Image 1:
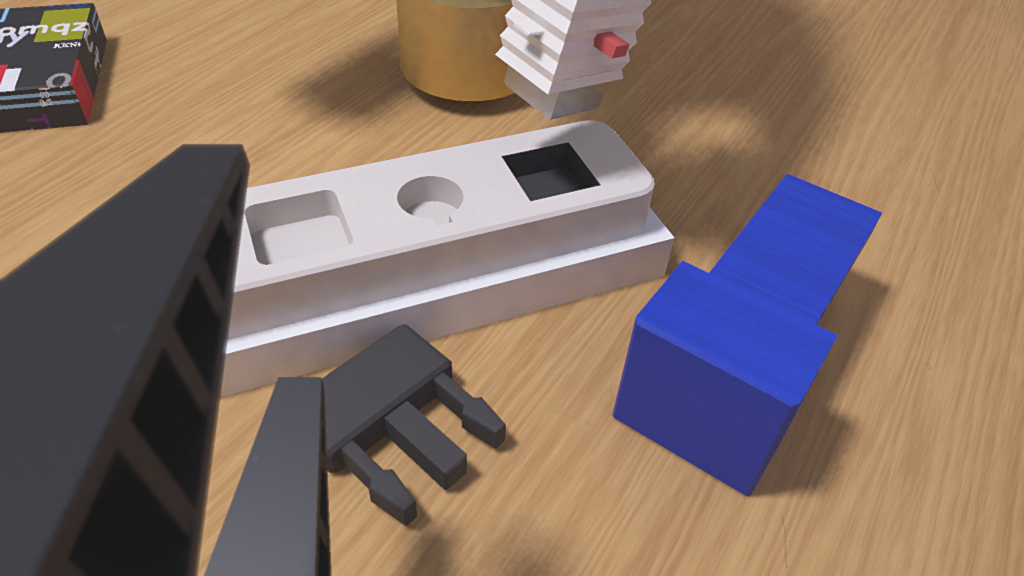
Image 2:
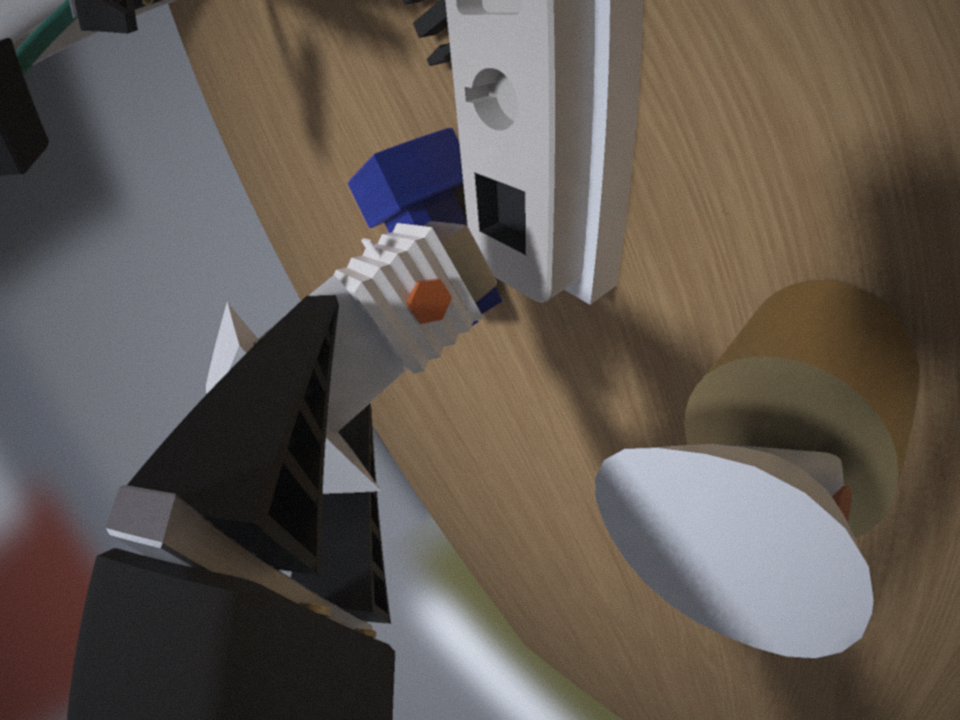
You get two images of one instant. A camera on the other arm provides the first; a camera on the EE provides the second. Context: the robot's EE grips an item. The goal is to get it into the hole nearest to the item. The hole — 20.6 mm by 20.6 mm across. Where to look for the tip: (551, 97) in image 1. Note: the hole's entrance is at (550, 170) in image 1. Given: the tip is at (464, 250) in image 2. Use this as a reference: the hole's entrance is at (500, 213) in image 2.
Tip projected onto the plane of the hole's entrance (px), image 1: (545, 156)
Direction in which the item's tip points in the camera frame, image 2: [0.72, -0.65, 0.26]

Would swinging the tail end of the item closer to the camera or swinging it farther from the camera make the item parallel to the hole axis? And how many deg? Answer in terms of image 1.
Closer, 6 degrees

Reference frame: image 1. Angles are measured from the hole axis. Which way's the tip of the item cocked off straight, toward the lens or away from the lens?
Toward
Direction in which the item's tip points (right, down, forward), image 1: [-0.24, 0.73, 0.64]
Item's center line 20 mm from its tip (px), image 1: (573, 24)

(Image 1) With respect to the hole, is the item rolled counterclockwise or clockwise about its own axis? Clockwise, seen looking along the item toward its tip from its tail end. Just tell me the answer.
Counterclockwise
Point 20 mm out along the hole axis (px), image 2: (445, 239)
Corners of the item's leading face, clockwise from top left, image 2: (433, 221), (467, 225), (496, 281), (461, 271)

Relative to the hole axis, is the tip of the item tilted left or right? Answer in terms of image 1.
Left

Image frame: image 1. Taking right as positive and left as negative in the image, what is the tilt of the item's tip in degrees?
-11°
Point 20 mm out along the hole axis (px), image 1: (556, 106)

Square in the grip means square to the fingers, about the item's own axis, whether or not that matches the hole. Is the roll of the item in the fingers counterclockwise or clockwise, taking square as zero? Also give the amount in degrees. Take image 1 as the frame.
Counterclockwise, 24 degrees
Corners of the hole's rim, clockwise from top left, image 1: (500, 156), (568, 142), (601, 185), (530, 201)
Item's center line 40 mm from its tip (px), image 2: (343, 349)

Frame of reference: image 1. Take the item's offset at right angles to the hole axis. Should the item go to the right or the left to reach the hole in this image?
The right

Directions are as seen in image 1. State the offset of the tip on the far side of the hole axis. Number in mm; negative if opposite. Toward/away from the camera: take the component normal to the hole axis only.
6
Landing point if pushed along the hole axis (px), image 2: (515, 224)
